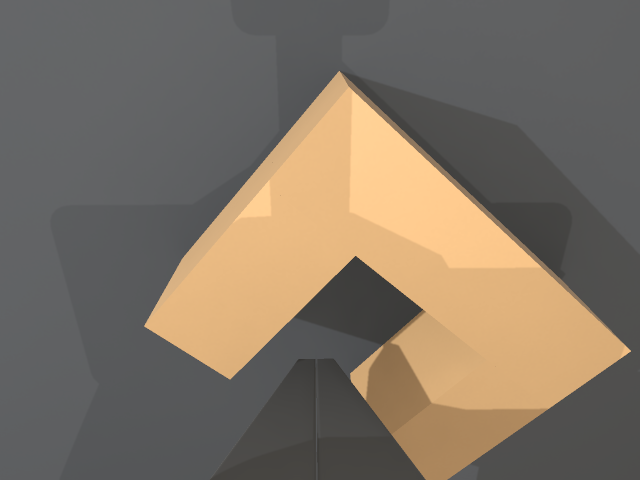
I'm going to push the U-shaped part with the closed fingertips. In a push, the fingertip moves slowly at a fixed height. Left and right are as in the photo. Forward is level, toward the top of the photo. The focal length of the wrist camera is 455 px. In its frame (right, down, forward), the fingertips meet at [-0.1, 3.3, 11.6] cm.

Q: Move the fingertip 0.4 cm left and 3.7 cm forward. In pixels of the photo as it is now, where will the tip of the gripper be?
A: [298, 238]

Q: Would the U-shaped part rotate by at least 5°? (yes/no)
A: yes
